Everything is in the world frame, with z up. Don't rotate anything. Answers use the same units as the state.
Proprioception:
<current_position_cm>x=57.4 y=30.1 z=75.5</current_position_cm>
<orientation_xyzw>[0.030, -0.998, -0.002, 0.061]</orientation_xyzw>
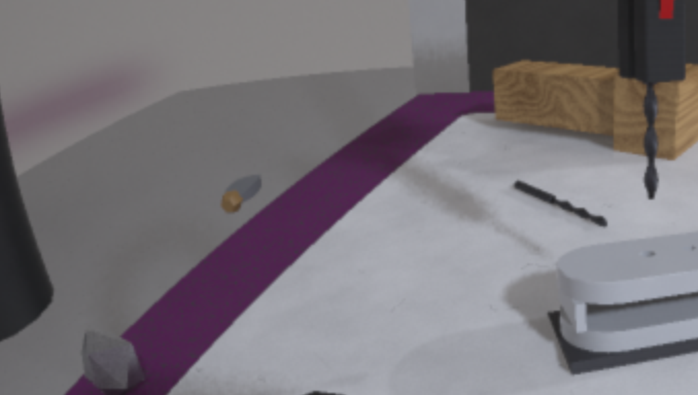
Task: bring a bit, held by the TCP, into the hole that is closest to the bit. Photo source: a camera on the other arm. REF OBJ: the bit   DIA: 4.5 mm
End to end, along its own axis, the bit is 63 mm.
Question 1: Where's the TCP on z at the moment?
75.5

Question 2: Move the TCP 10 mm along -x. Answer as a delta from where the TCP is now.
x=-1.0 y=0.0 z=0.0

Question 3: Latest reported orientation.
[0.030, -0.998, -0.002, 0.061]
